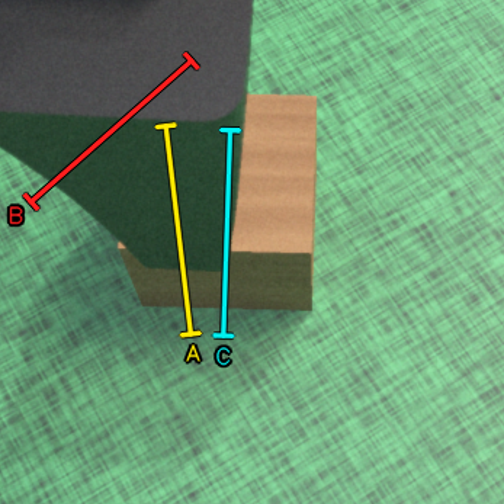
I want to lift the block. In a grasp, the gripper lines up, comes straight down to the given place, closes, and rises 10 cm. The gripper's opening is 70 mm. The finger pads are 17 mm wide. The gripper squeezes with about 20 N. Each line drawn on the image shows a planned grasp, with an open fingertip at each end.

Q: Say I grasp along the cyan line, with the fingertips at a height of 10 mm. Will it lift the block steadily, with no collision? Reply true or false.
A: true
